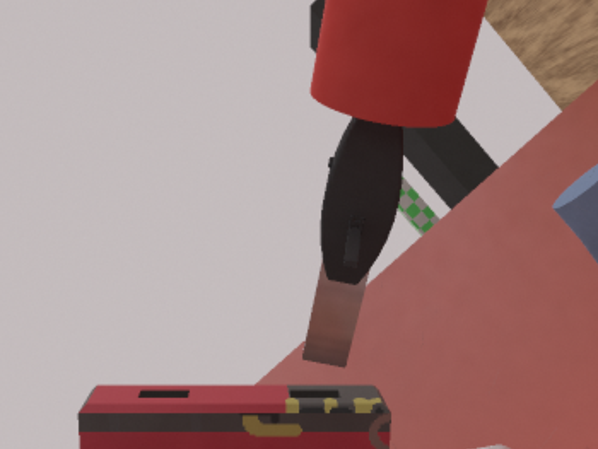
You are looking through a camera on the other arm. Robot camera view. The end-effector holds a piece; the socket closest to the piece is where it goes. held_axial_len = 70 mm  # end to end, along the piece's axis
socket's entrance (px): (314, 394)
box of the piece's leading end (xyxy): [301, 348, 346, 368]
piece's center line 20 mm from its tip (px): (355, 222)
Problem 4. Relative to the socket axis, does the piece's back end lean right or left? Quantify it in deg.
9 degrees right
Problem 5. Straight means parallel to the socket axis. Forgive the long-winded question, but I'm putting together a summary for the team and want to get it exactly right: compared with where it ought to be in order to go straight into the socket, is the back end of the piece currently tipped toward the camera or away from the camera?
Toward
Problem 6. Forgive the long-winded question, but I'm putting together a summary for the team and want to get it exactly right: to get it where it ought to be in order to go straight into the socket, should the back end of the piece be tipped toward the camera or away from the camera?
Away
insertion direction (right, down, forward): [0.00, 0.96, 0.29]
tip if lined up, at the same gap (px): (315, 357)
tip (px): (324, 358)
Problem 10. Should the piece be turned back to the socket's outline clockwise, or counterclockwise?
counterclockwise
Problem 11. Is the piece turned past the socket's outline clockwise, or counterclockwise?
clockwise
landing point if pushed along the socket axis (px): (323, 394)
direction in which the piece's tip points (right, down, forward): [-0.13, 0.78, 0.61]
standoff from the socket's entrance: 5 mm
